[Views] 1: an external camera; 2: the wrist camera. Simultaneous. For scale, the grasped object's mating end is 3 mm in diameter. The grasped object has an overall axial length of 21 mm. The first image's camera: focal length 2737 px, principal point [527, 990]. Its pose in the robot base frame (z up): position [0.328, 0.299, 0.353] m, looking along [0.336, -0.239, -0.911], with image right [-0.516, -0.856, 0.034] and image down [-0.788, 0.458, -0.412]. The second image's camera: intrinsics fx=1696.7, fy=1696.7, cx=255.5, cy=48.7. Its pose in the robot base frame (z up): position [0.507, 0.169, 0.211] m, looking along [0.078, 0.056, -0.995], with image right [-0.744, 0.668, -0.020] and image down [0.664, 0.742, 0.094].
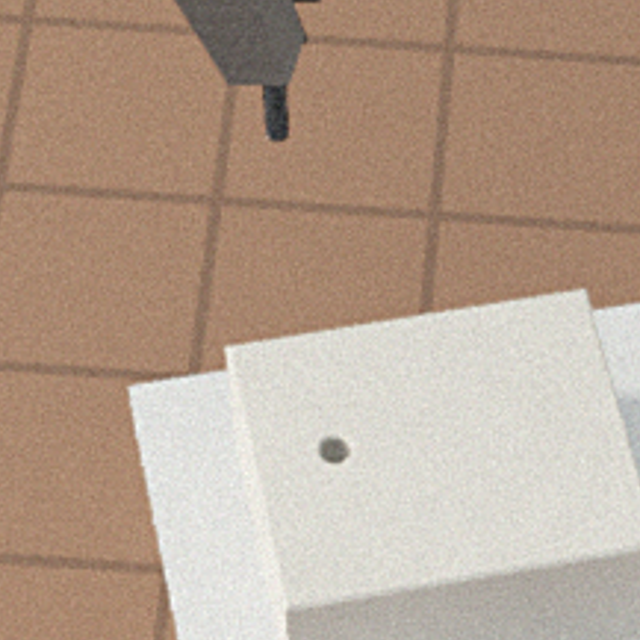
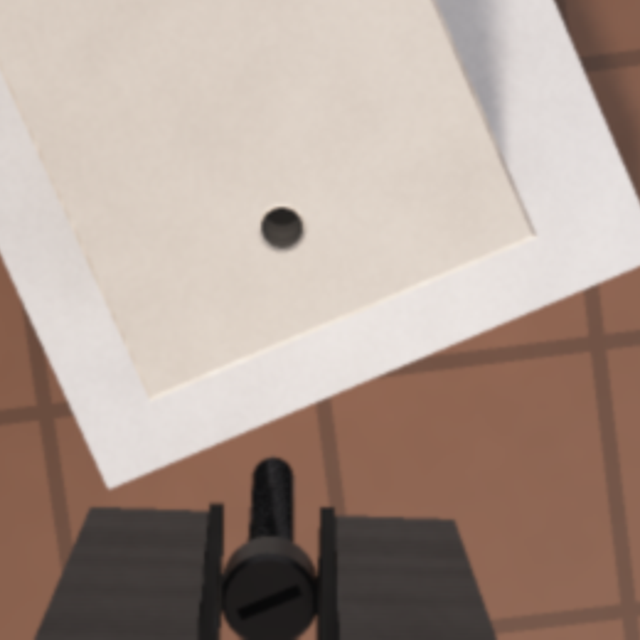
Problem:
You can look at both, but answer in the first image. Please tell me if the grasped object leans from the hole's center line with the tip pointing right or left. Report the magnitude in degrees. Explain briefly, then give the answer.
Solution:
Tip at [277, 133]
10 mm back along its center line: [273, 74]
If it were straight, that would be at [273, 74]
The difference has a component of 0.0 px right
At about 8.57 px/mm, that's 0.0 / 8.57 = 0.0 mm
Its rear end leans asin(0.0 / 10) = 0° that way
So: 0°
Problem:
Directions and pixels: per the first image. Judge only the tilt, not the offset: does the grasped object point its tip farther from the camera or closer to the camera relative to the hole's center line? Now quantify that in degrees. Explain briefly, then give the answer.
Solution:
If it were straight, the grasped object would be seen about 42° from end-on
It's seen about 42° from end-on
Its rear end leans 42 - 42 = 0°
So: 0°
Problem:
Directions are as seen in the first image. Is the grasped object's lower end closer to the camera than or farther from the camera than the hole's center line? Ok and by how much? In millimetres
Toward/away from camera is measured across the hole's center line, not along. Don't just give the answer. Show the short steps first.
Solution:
Tip at [277, 133], hole at [334, 449]
Gap along the axis ≈ 62.2 mm
Pushed straight in, it lands at [299, 440]
Its miss has a component of 9.9 px farther from the camera
Scale that way ≈ 5.88 px/mm
Offset = 9.9 / 5.88 = 1.7 mm
So: 1.7 mm farther
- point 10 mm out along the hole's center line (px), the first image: [332, 406]
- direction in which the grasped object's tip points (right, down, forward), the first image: [-0.03, 0.41, 0.91]
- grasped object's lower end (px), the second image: [273, 476]
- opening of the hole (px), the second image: [281, 228]
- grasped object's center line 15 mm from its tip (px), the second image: [270, 559]
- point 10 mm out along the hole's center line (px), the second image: [281, 247]
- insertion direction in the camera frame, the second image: [0.02, -0.09, 1.00]
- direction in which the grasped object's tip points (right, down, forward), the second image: [0.02, -0.09, 1.00]
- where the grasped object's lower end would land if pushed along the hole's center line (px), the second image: [279, 276]
